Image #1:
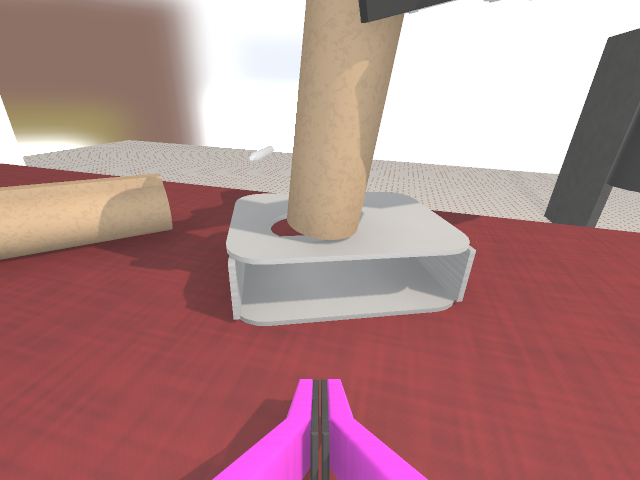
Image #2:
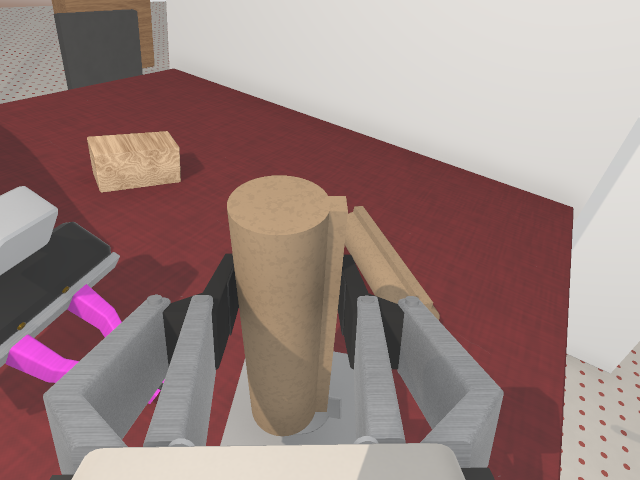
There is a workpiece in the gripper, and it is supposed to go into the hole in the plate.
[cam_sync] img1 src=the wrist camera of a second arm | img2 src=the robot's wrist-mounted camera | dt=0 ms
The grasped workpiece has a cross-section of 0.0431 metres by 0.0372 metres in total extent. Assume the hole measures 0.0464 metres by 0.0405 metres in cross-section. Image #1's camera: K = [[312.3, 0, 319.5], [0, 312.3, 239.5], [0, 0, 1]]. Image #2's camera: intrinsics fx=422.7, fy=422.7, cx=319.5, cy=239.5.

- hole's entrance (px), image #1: [307, 224]
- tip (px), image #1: [322, 221]
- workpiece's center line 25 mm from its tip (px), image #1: [329, 175]
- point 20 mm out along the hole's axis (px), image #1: [308, 189]
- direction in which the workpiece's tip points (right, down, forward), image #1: [-0.13, 0.86, 0.50]
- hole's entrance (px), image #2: [297, 400]
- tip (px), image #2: [284, 404]
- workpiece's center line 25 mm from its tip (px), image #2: [283, 380]
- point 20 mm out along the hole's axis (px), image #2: [301, 380]
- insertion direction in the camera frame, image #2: [-0.15, 0.80, 0.58]
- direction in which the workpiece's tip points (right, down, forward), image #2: [-0.04, 0.76, 0.64]
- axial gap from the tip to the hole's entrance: 5 mm
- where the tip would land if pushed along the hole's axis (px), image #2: [283, 408]
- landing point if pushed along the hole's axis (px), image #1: [322, 229]
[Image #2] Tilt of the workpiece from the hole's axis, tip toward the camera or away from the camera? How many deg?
away, 4.9°
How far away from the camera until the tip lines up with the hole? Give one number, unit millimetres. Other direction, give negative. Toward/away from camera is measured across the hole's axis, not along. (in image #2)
7
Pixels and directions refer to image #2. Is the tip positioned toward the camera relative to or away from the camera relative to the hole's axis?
toward
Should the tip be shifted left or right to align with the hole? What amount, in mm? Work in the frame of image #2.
right, 7 mm
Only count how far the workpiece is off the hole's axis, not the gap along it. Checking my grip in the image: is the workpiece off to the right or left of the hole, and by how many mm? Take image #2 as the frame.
Left, 7 mm
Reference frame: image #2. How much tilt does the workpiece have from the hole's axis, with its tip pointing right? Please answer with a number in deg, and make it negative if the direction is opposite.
5.8
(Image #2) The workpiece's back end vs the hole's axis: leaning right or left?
left
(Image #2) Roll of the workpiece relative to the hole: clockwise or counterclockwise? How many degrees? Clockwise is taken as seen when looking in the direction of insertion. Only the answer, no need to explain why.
counterclockwise, 7.2°
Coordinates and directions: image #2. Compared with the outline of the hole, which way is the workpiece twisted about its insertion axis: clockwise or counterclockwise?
It's twisted counterclockwise.
